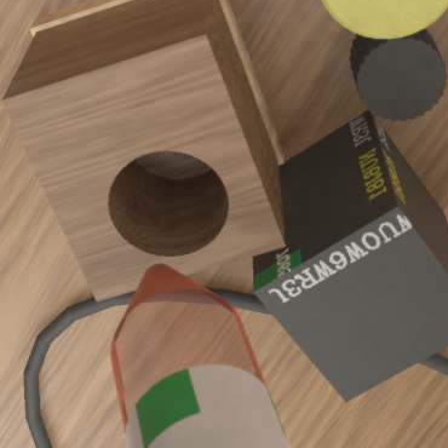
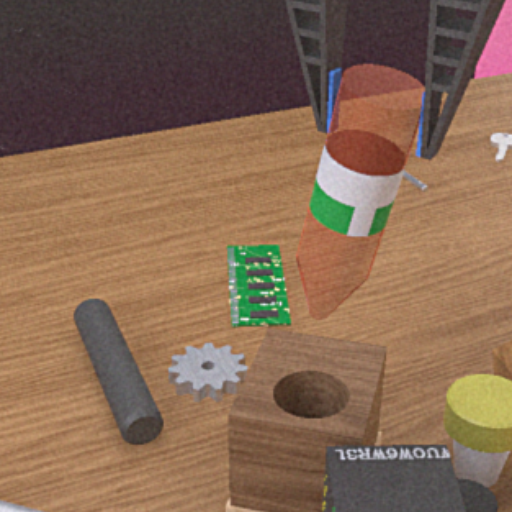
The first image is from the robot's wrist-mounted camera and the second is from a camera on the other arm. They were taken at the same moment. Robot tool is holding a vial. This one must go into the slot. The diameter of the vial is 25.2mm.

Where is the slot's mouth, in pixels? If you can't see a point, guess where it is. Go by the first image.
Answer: [168, 205]
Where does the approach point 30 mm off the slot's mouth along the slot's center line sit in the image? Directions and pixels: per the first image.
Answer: [160, 276]
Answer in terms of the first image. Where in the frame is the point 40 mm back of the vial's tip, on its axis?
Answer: [196, 409]
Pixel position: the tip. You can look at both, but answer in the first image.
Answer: [158, 276]
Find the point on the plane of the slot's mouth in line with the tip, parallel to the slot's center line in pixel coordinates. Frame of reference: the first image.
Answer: [168, 195]
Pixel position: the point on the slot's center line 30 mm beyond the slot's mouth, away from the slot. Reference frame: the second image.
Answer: [314, 326]
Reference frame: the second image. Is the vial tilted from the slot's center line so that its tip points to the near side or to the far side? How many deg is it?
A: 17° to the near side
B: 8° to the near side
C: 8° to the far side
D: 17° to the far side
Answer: C
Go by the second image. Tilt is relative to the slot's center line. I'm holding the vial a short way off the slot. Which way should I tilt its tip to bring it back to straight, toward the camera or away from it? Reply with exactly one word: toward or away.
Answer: toward
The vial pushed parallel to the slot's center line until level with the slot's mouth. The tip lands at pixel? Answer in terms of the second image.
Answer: [314, 390]
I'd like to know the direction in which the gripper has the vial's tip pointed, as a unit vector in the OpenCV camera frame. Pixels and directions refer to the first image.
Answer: [-0.22, -0.42, 0.88]
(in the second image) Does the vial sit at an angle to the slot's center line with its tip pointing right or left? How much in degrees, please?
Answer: Left, 10°
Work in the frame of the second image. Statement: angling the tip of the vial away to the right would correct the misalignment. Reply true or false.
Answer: true
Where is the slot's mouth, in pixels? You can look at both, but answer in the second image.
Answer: [311, 393]
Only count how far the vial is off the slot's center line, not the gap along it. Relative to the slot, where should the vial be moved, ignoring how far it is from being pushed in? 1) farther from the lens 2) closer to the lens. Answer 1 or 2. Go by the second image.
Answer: 2
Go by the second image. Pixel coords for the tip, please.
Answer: [318, 313]
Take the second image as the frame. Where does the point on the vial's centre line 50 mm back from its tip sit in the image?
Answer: [353, 195]
